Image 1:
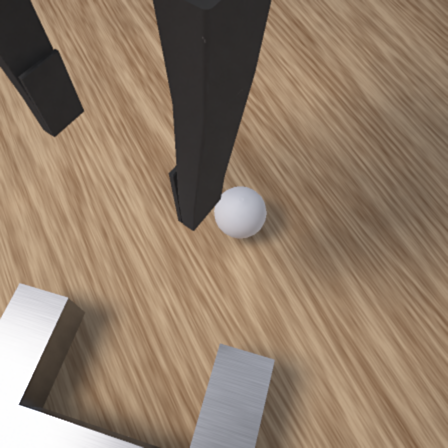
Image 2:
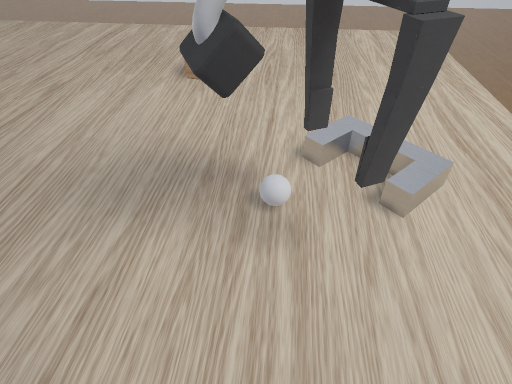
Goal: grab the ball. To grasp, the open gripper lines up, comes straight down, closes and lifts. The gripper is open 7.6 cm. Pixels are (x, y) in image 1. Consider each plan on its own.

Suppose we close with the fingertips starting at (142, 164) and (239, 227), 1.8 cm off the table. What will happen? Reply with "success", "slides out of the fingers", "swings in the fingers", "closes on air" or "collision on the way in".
collision on the way in

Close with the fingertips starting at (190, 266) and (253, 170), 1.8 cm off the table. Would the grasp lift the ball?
Yes.

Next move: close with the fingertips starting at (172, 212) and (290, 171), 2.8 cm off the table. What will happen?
It slips out of the fingers as they lift.
